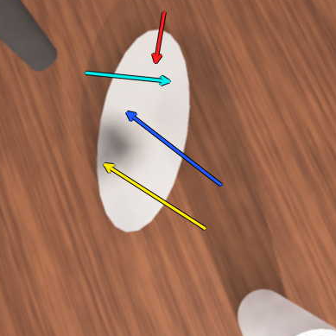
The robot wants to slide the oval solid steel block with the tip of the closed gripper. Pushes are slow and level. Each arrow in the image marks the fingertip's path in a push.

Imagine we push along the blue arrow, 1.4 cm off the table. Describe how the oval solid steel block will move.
It slides along with almost no turn.
